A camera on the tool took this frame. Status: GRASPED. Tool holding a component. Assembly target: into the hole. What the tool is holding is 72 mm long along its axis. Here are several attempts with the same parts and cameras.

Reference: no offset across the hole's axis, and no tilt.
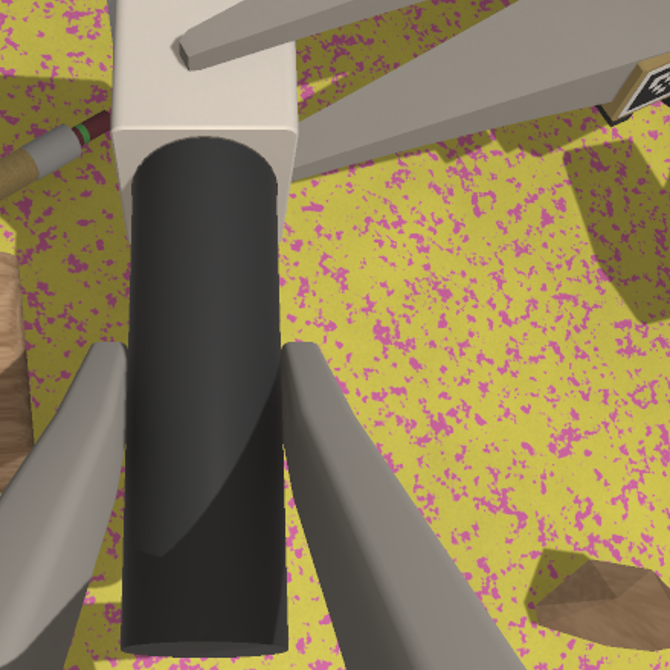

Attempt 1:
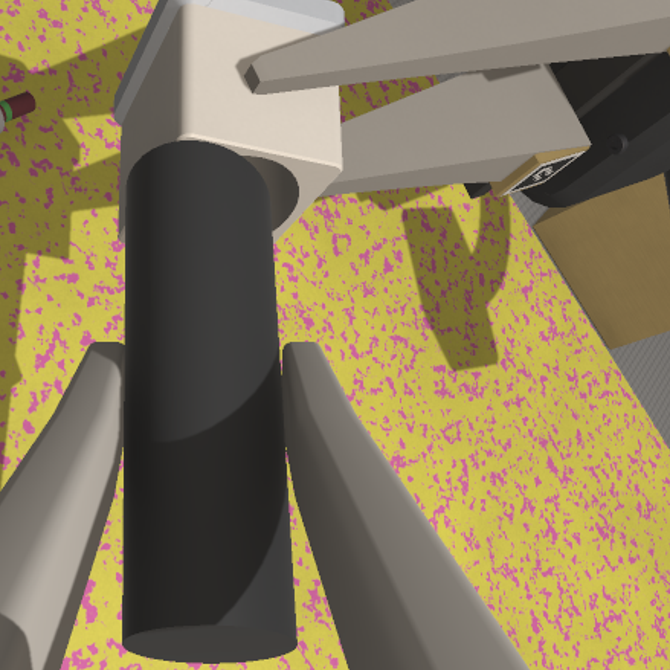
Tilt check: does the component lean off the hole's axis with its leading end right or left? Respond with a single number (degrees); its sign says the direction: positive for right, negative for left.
-1
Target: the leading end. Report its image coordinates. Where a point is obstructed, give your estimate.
(199,203)
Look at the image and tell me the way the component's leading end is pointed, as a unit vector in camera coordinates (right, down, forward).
[-0.02, -0.92, 0.39]

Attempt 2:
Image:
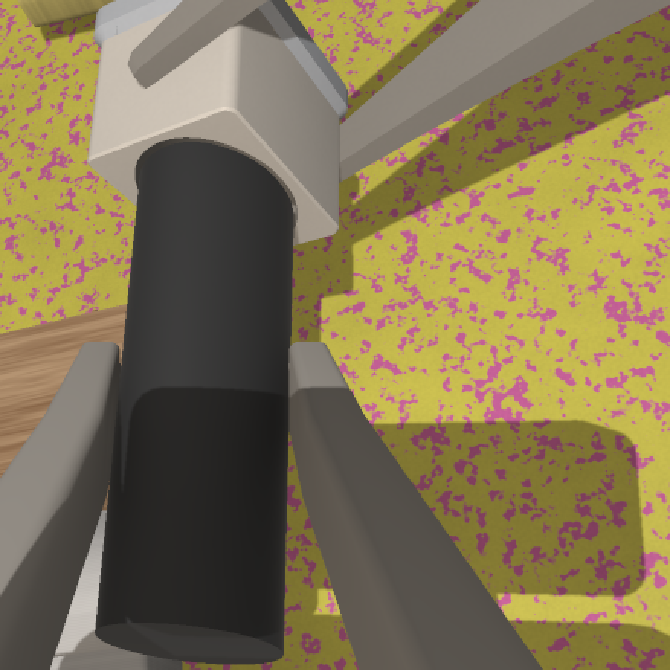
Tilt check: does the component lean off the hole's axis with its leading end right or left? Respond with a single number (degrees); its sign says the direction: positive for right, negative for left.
0
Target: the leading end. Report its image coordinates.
(218,203)
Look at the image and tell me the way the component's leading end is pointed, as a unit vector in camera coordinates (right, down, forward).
[0.06, -0.92, 0.39]

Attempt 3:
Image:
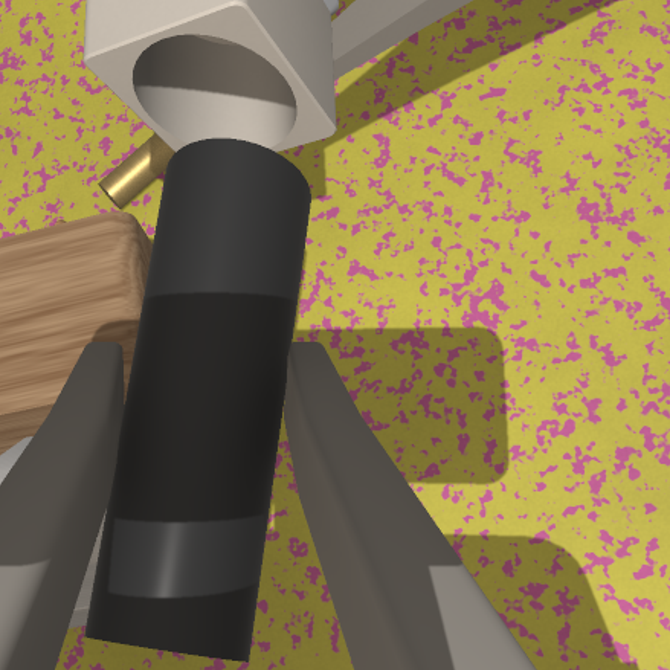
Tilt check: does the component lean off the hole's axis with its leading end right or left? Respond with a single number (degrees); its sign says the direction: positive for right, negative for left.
+9
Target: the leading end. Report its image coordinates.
(238,191)
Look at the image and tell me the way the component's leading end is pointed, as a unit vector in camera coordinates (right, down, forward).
[0.15, -0.96, 0.24]

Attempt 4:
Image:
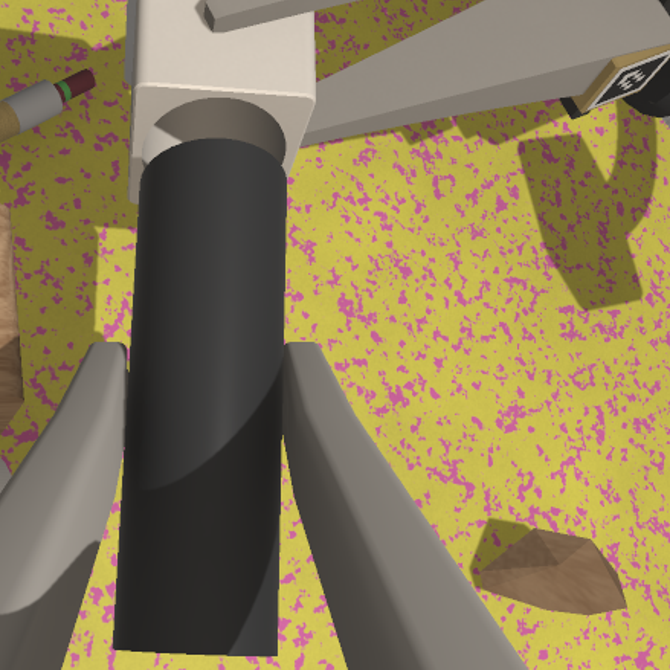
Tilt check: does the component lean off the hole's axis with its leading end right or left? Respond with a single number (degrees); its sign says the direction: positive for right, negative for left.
+2
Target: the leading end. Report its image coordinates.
(212,188)
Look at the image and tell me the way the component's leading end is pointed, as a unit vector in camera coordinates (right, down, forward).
[0.04, -0.97, 0.24]

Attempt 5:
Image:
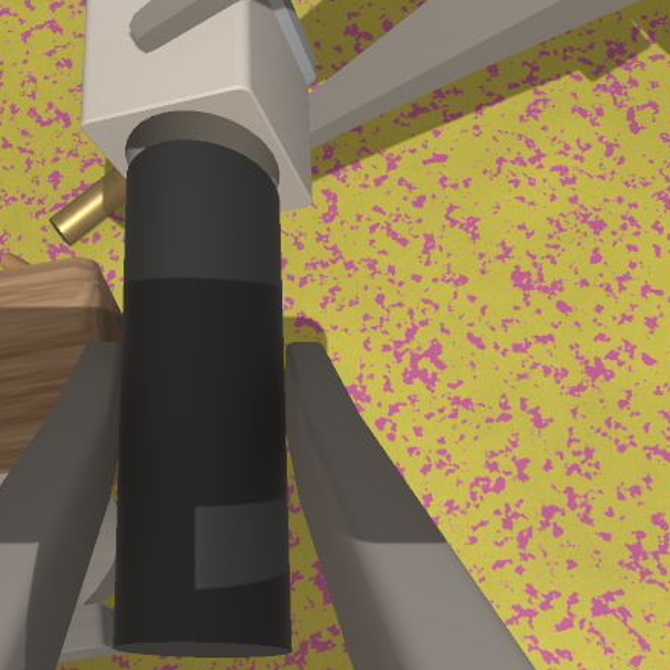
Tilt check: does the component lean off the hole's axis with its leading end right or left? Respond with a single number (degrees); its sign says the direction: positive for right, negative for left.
0
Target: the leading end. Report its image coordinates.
(204,195)
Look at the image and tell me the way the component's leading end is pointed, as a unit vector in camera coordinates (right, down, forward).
[0.00, -0.95, 0.31]

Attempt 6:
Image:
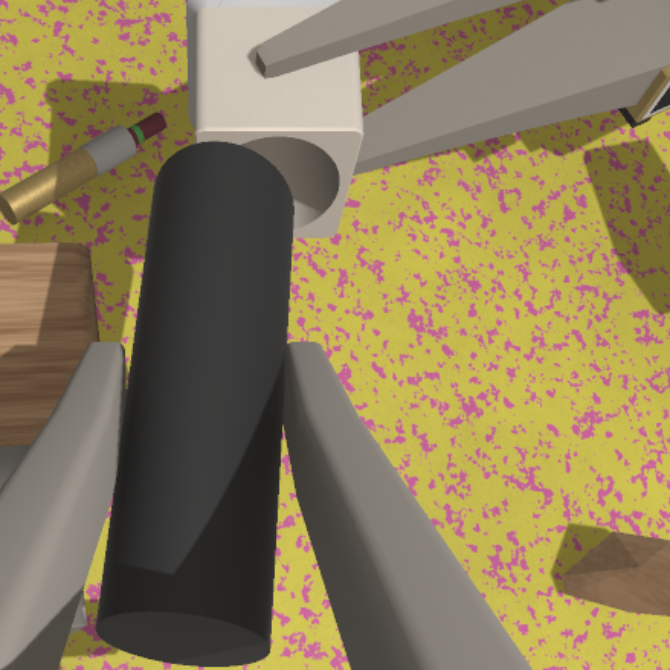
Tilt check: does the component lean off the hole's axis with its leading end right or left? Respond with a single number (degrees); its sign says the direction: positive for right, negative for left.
+4
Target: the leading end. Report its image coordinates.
(224,208)
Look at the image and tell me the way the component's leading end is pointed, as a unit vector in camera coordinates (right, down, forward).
[0.08, -0.90, 0.43]

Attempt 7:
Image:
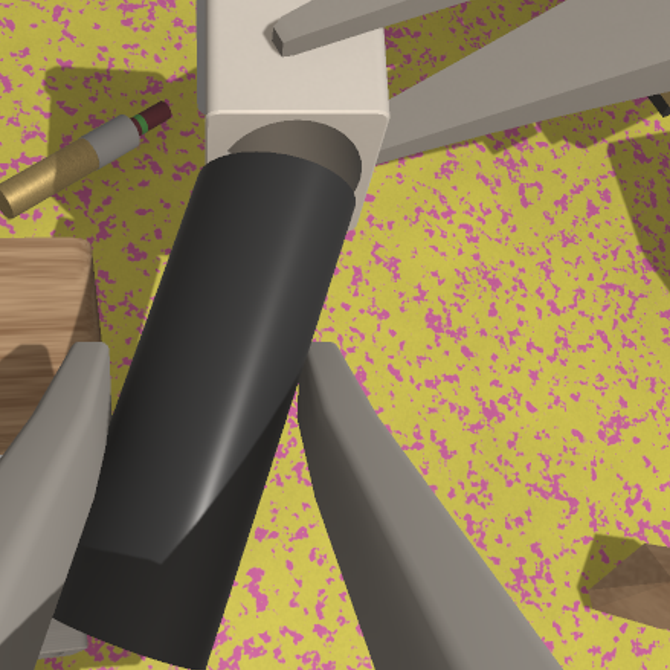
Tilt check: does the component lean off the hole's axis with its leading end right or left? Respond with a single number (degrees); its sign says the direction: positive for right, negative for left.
+19
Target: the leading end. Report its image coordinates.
(273,194)
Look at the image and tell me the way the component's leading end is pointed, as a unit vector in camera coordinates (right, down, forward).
[0.32, -0.93, 0.17]
